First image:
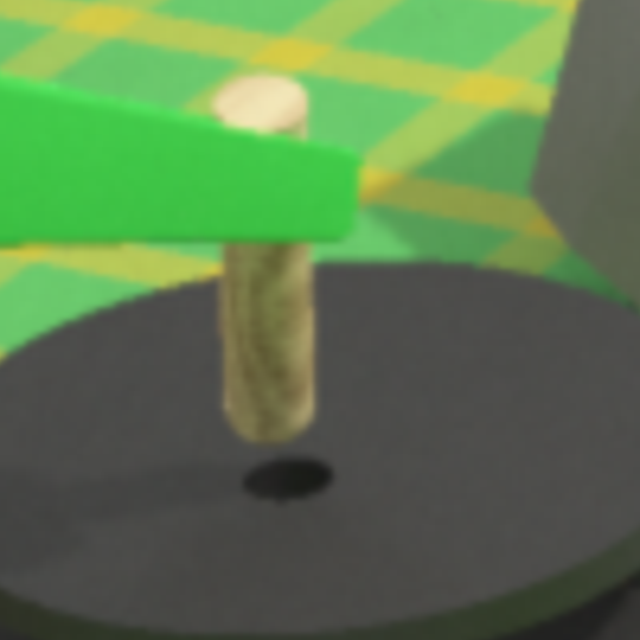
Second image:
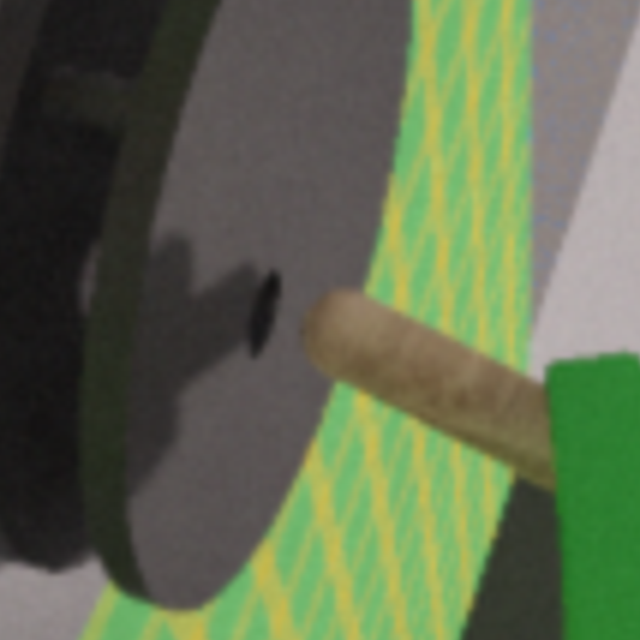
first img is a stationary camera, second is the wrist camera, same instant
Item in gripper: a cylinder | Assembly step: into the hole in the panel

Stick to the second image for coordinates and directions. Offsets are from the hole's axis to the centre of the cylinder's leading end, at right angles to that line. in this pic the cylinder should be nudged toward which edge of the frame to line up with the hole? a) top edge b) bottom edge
b
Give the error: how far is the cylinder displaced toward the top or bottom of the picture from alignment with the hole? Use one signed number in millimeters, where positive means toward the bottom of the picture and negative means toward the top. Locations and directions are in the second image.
-1.0 mm
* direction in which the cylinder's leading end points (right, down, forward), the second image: [-0.86, -0.46, 0.22]
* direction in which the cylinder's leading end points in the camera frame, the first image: [-0.01, 0.80, 0.61]
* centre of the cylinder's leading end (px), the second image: (306, 314)
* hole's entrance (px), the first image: (288, 478)
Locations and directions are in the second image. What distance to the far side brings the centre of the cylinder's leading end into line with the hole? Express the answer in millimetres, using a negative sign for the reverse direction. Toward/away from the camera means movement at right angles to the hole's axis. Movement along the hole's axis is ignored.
1.5
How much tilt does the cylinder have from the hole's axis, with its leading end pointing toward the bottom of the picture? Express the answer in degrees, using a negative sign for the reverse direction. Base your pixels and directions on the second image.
-13
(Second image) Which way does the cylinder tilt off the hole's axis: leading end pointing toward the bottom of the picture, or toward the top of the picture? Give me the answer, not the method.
up
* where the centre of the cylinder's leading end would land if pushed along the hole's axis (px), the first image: (274, 474)
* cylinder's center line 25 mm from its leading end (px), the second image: (537, 432)
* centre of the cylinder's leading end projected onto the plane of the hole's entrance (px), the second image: (262, 303)
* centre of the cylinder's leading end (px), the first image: (270, 433)
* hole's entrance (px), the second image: (264, 313)
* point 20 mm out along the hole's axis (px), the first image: (270, 298)
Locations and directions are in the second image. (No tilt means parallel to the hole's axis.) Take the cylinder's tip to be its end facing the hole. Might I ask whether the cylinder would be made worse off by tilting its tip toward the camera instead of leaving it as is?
Yes
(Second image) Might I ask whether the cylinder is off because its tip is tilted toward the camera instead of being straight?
Yes
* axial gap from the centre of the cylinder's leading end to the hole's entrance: 4.6 mm
